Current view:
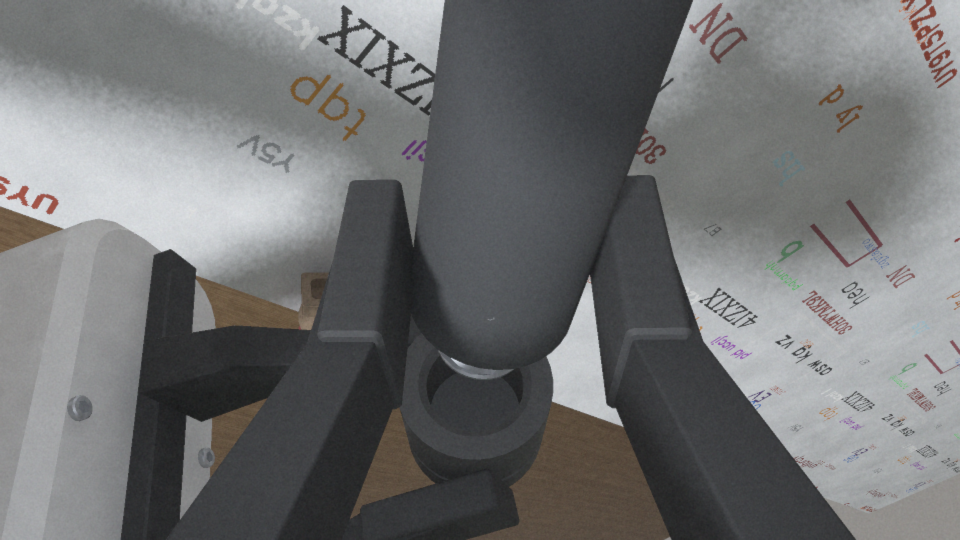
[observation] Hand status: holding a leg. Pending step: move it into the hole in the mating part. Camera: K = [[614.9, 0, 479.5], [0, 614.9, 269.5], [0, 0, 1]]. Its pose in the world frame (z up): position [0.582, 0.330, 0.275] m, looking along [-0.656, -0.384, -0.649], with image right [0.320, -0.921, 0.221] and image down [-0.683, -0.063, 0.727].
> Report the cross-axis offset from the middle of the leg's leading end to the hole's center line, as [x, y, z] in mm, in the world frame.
[-0.9, 1.4, 3.1]
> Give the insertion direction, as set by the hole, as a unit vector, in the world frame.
[-0.93, -0.35, -0.12]
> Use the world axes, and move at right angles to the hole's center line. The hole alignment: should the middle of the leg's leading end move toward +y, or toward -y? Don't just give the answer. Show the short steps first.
Move to the right ≈ -0.9 mm, along [0.31, -0.92, 0.22]
Move further from the camera ≈ -3.4 mm, along [0.19, -0.17, -0.97]
y: -0.9 × -0.92 + -3.4 × -0.17 = 1.4 mm
So: +y
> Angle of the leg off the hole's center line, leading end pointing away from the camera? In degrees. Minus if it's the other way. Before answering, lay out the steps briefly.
Leading end at (480, 340)
50 mm back along its center line: (540, 97)
If it were straight, that would be at (483, 108)
The difference has a component of 14.0 px further from the camera
At about 6.44 px/mm, that's 14.0 / 6.44 = 2.2 mm
Its tail end leans asin(2.2 / 50) = 3° that way, so its leading end points nearer to the camera
So: -3
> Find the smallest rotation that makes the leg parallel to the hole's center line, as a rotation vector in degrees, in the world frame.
[-1, -1, 7]
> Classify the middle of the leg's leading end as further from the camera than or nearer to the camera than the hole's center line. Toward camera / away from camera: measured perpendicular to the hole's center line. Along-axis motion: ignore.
Further
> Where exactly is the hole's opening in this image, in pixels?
(475, 381)
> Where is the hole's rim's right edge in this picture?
(523, 381)
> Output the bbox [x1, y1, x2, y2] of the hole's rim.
[426, 338, 523, 428]
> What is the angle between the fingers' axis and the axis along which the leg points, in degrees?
88°
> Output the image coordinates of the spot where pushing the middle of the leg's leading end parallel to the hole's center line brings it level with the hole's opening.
(480, 363)
